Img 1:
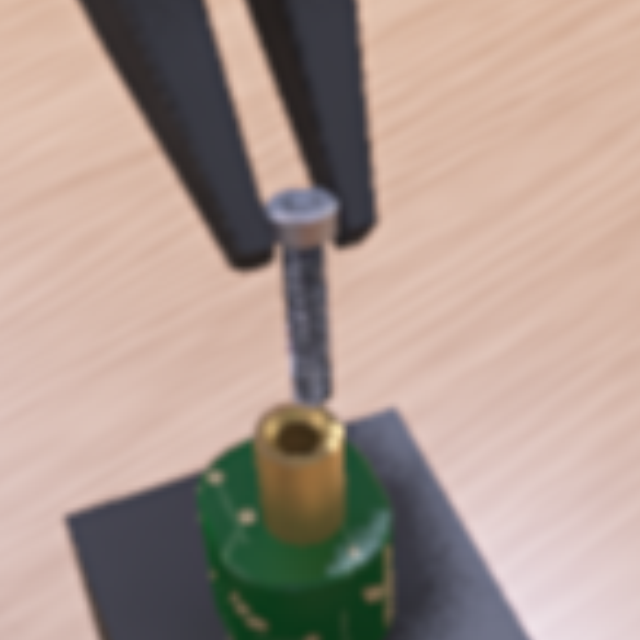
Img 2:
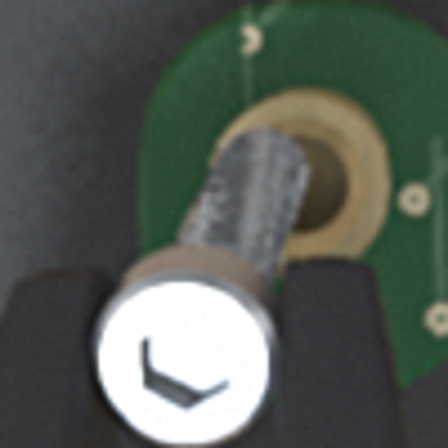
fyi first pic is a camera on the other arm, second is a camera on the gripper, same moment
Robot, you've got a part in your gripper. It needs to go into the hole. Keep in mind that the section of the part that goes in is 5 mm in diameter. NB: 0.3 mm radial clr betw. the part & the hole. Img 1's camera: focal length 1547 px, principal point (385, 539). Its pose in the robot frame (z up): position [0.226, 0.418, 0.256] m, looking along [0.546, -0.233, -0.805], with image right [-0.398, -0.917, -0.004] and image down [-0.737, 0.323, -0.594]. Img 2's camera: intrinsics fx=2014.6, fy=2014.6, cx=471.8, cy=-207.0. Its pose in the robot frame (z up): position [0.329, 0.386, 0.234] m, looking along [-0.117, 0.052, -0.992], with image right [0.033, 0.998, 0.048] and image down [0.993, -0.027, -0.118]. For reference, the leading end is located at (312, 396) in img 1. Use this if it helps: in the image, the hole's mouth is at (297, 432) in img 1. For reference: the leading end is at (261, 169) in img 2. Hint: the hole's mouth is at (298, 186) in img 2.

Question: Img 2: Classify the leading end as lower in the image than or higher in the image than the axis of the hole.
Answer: Higher
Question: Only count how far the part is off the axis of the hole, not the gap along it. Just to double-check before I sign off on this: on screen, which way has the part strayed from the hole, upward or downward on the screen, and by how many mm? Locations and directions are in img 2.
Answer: Upward, 1 mm
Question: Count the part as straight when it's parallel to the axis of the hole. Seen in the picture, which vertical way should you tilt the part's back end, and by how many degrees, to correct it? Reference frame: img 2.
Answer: Up, 16°
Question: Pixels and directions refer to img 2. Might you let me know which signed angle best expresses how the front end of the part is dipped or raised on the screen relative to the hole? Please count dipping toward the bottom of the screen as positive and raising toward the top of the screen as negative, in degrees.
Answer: -16°
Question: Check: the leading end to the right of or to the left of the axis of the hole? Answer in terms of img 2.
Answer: Left
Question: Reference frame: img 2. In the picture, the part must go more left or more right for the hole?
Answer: More right
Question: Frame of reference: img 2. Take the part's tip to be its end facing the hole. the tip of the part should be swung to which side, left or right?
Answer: left
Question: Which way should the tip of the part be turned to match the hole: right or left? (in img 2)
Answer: Left
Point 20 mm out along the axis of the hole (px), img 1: (288, 310)
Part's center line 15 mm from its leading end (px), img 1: (304, 276)
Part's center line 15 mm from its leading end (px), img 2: (217, 281)
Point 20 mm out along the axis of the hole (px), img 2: (283, 219)
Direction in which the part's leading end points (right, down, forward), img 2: [0.03, -0.16, 0.99]
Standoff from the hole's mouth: 7 mm
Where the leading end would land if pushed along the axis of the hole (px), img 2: (268, 161)
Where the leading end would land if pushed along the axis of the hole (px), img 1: (315, 437)
